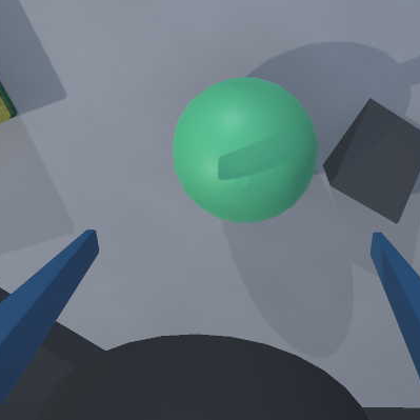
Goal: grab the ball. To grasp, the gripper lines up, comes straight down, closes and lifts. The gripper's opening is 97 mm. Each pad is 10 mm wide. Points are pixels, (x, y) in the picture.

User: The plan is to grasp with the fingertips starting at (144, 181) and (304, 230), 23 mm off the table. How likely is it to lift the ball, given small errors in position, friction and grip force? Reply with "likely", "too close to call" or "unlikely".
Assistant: unlikely
